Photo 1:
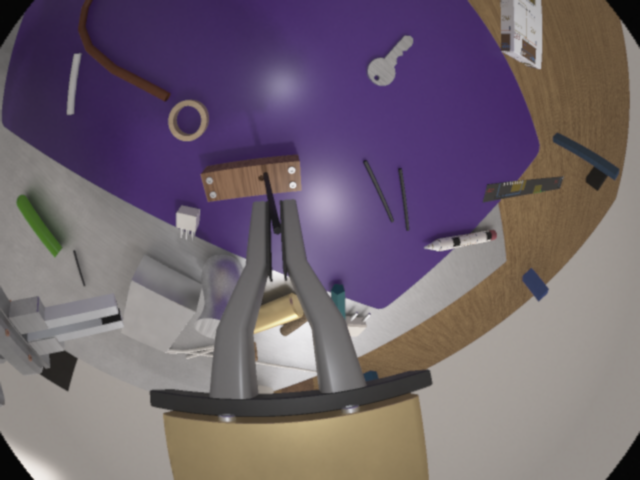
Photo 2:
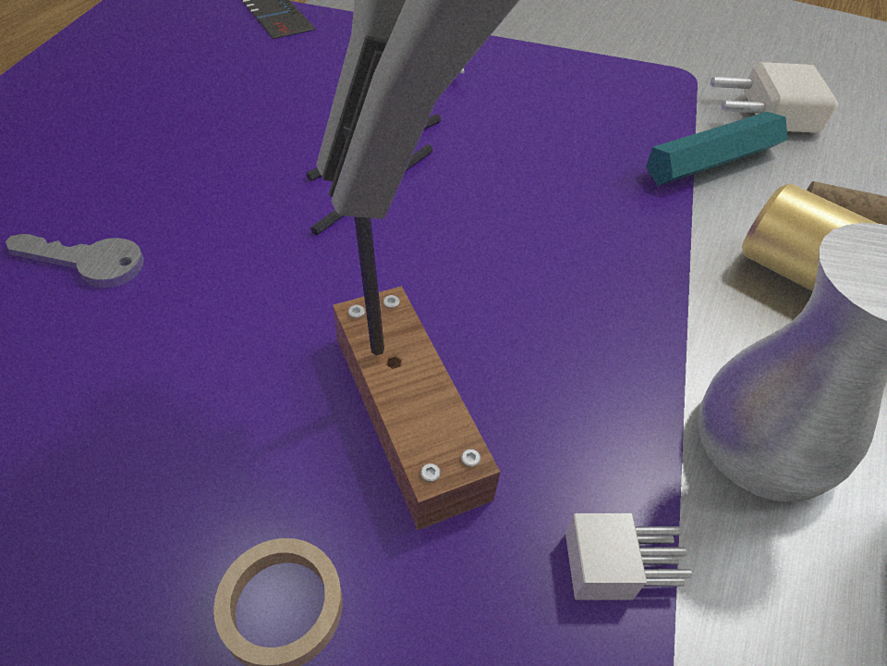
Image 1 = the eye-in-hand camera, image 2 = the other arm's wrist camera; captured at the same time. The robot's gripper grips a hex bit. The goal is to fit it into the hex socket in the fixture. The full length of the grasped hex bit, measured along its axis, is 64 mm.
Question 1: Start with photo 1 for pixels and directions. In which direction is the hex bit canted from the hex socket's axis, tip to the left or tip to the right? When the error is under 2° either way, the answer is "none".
Left
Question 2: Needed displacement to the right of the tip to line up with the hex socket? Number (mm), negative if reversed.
-2
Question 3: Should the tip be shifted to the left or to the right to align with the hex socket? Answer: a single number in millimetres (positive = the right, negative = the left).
-2
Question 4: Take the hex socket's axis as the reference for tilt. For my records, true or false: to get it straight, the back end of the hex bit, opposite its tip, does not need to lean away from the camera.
False
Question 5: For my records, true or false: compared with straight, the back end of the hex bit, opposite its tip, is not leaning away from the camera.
True
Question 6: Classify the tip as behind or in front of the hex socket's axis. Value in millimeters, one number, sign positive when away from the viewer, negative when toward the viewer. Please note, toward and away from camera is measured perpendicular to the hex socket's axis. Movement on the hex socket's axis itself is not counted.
-4
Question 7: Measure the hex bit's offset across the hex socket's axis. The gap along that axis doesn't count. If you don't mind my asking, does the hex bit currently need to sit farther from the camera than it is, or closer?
farther
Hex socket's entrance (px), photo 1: (261, 178)
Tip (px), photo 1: (265, 174)
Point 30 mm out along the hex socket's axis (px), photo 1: (257, 200)
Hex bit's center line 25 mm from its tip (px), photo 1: (268, 190)
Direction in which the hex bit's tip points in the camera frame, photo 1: [-0.27, -0.59, 0.76]
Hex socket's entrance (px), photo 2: (393, 361)
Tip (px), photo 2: (377, 351)
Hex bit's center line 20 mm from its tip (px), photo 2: (371, 293)
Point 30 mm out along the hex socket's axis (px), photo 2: (392, 283)
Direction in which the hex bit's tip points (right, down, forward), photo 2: [0.01, 0.72, 0.69]
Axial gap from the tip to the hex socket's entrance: 2 mm
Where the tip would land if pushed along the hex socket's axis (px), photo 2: (378, 356)
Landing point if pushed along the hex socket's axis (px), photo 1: (265, 173)
